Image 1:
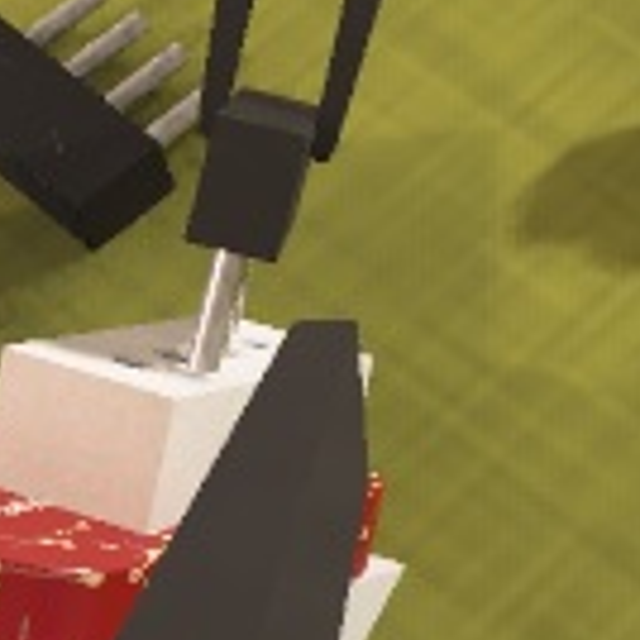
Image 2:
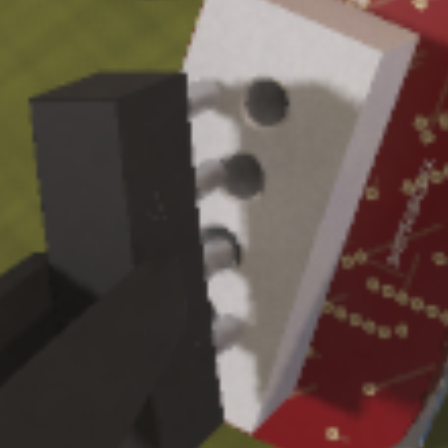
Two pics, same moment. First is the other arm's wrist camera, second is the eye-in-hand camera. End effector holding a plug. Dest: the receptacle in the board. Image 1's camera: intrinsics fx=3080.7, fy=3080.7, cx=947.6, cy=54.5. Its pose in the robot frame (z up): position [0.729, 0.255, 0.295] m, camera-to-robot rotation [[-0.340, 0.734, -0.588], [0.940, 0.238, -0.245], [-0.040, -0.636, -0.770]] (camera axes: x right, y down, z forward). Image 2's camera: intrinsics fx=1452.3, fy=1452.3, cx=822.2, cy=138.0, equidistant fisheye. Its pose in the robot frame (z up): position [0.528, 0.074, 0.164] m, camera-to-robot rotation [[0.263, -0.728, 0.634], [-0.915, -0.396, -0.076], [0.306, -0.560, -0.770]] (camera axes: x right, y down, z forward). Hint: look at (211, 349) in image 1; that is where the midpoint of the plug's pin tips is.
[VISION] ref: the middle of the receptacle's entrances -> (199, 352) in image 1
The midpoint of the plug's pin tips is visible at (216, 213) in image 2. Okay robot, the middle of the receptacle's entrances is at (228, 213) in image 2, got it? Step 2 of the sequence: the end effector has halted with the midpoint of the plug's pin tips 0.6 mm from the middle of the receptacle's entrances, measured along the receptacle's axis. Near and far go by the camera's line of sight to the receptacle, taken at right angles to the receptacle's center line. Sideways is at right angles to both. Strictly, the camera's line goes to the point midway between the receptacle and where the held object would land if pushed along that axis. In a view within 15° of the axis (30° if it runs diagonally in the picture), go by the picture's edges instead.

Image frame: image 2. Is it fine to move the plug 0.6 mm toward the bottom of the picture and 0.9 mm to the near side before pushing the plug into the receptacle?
No. Tilt the plug's tail end 2° to the near side, pivoting on its leading end. Twist it 24° clockwise, as seen from its tail end. Then make that move, and slide it straight in.
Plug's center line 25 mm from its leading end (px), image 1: (272, 111)
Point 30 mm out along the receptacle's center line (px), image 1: (264, 65)
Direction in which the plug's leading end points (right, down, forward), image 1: [-0.26, 0.97, 0.02]
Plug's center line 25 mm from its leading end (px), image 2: (96, 292)
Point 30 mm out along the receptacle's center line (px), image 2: (90, 301)
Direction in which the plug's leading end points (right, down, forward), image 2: [0.03, -0.22, 0.98]
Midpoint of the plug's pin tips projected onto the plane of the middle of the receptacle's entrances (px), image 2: (218, 212)
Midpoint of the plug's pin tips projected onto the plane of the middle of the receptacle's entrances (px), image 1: (210, 354)
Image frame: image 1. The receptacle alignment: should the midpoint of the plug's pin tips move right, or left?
Left
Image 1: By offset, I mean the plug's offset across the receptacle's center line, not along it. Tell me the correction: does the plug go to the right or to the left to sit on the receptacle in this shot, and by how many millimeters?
To the left, 1.1 millimeters
